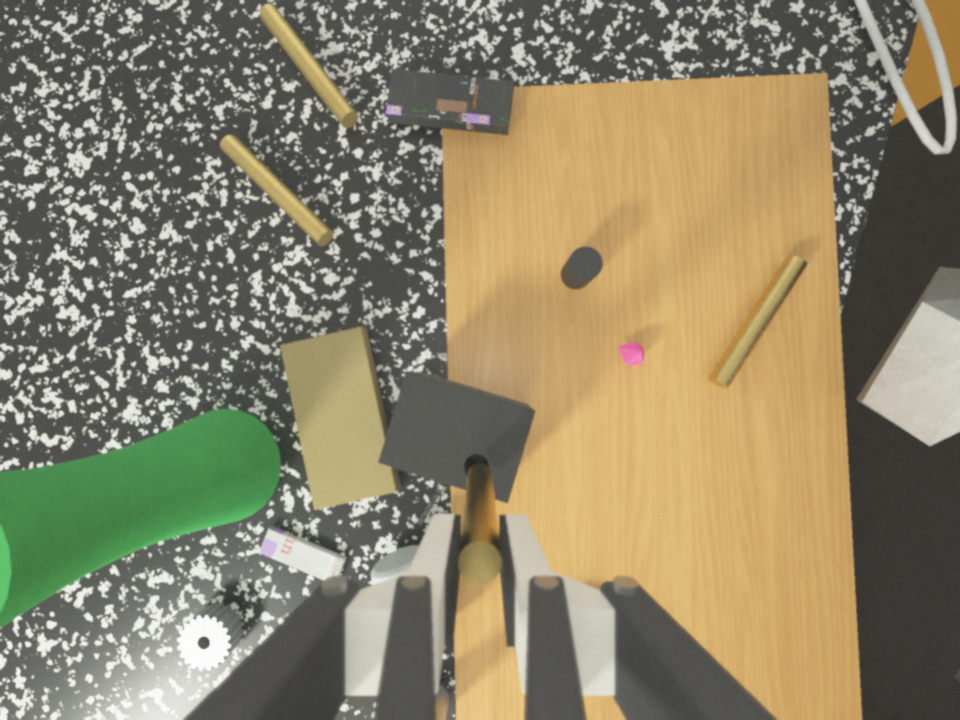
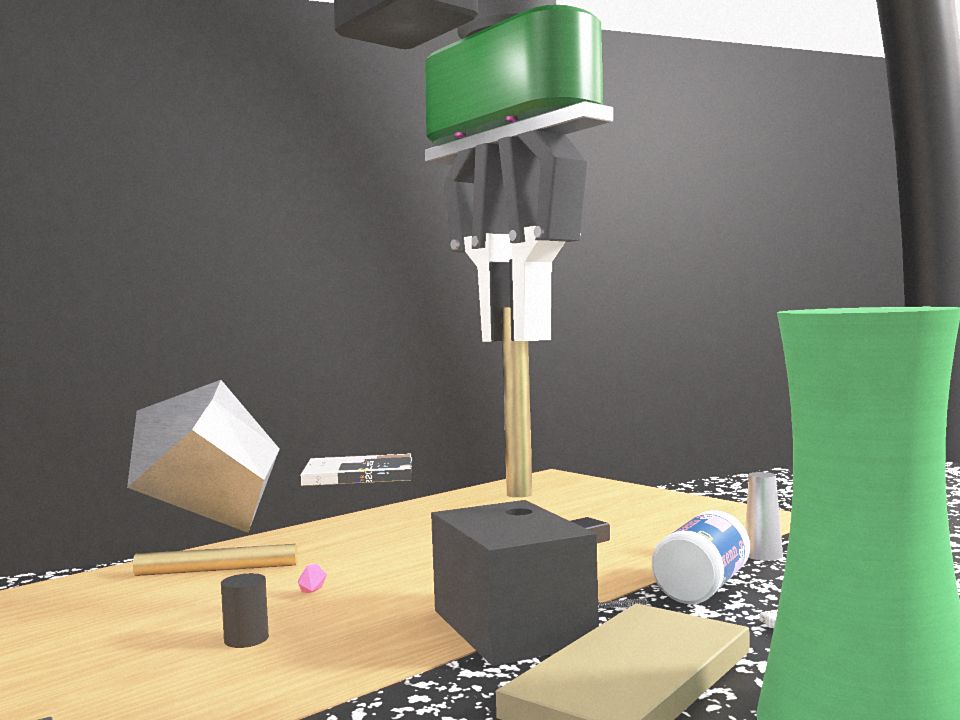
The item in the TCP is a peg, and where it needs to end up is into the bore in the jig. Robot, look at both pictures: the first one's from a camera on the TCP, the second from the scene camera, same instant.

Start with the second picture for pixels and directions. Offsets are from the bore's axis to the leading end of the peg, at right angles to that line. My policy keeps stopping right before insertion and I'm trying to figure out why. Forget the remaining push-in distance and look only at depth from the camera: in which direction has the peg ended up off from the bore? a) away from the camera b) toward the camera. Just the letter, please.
a
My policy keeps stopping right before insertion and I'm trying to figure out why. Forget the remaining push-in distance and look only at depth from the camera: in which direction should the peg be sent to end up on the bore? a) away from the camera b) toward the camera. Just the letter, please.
b
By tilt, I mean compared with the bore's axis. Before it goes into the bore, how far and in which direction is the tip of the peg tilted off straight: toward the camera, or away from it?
2° toward the camera
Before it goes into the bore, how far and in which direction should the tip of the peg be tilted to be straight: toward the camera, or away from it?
2° away from the camera
